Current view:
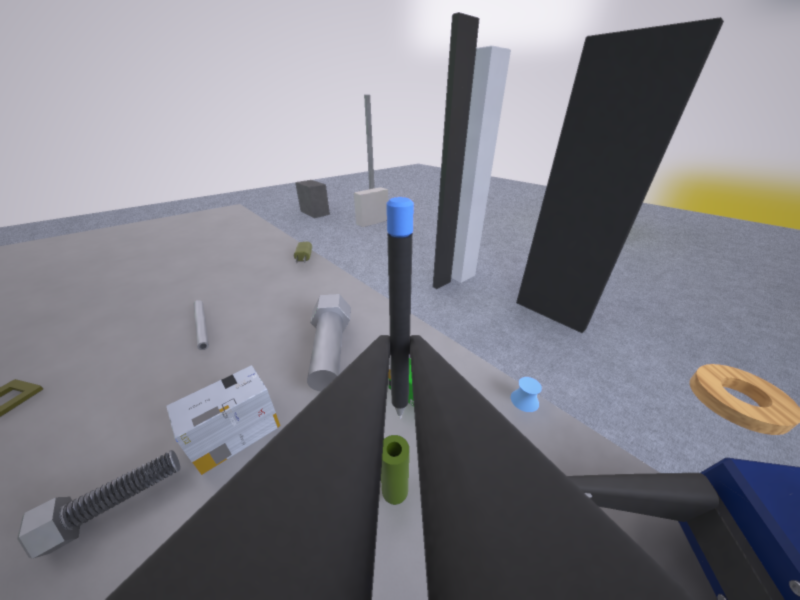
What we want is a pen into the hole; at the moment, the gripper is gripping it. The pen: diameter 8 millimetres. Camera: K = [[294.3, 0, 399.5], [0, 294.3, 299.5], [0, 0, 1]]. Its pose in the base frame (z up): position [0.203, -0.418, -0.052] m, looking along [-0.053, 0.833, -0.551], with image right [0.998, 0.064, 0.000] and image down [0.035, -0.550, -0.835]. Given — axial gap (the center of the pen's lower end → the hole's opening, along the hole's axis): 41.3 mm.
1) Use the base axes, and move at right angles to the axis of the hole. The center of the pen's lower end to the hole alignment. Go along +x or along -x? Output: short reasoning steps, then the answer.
Move right ≈ -3.2 mm, along [1.00, 0.08, 0.00]
Move to the far side ≈ 8.1 mm, along [-0.08, 1.00, 0.00]
x: -3.2 × 1.0 + 8.1 × -0.08 = -3.8 mm
Answer: -x
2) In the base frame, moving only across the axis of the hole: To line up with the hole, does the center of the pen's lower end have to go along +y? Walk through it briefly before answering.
Move right ≈ -3.2 mm, along [1.00, 0.08, 0.00]
Move to the far side ≈ 8.1 mm, along [-0.08, 1.00, 0.00]
y: -3.2 × 0.08 + 8.1 × 1.0 = 7.8 mm
Answer: Yes
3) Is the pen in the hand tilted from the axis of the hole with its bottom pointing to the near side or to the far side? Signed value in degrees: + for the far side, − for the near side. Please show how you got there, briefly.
If it were straight, the pen would be seen about 35° from end-on
It's seen about 35° from end-on
Its upper end leans 35 - 35 = 0°
Answer: 0
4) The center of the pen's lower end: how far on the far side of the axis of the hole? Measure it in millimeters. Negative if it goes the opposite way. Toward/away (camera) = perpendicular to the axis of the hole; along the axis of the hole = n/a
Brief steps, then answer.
Bottom at (400, 418), hole at (394, 449)
Gap along the axis ≈ 41.3 mm
Pushed straight in, it lands at (400, 463)
Its miss has a component of 14.0 px to the near side
Scale that way ≈ 1.73 px/mm
Offset = 14.0 / 1.73 = 8.1 mm
Answer: -8.1
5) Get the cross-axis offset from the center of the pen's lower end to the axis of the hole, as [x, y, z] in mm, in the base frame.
[-3.8, 7.8, 0.0]
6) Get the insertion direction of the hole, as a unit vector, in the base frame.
[0.00, 0.00, -1.00]
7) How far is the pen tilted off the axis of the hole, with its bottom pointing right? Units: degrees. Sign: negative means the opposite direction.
0
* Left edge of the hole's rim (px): (386, 449)
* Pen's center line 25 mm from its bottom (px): (400, 383)
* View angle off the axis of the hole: 30°
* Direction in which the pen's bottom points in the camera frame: [0.00, 0.83, 0.55]
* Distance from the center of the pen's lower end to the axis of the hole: 8.7 mm
